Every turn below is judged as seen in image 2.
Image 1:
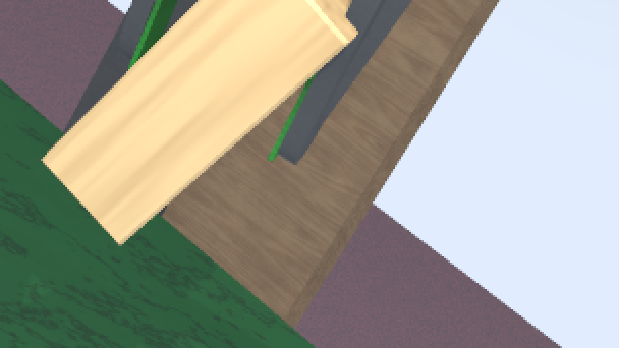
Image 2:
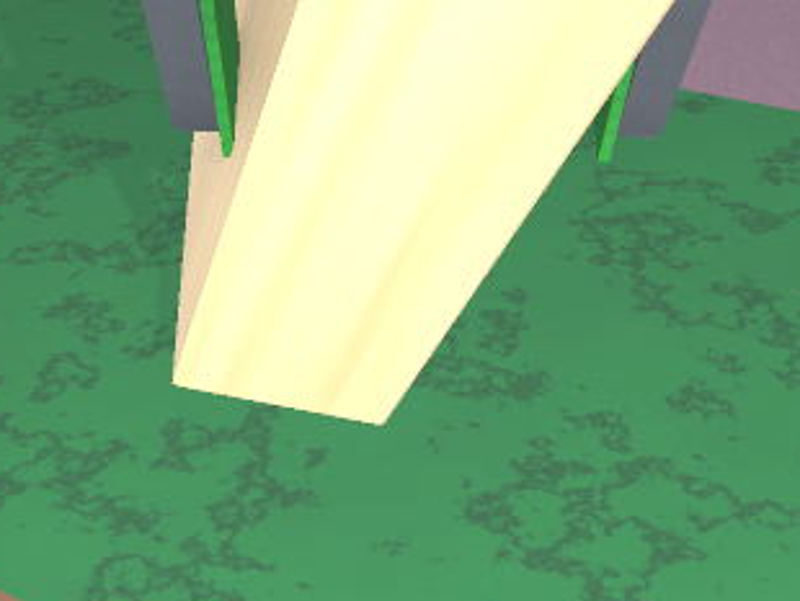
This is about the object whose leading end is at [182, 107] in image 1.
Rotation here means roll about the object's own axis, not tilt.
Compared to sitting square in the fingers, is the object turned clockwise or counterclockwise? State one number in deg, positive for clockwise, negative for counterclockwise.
19.0

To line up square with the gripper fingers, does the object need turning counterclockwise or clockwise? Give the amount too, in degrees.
19.0° counterclockwise
